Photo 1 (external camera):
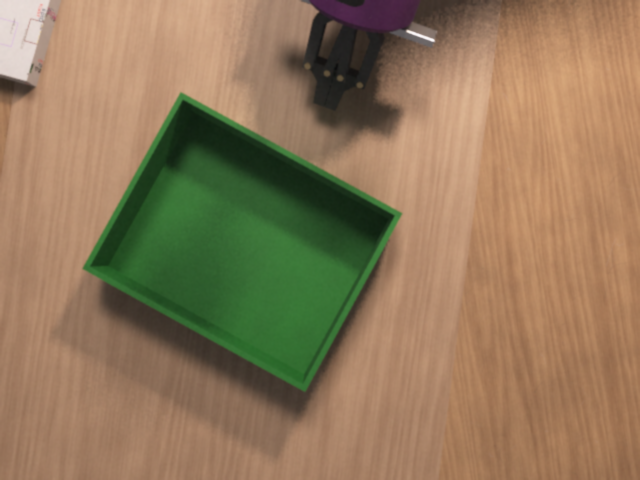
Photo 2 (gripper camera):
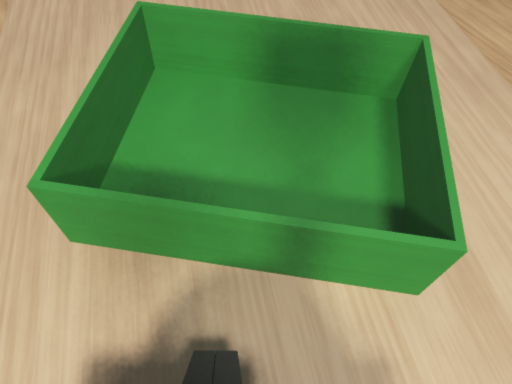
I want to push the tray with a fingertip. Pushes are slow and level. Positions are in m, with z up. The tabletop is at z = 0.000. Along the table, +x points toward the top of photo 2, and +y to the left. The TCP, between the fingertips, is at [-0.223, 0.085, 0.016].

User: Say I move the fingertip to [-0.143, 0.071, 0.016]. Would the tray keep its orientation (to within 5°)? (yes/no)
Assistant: yes

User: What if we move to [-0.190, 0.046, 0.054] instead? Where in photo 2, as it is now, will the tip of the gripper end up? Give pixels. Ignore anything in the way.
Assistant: [318, 250]

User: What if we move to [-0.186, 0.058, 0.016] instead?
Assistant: [279, 276]
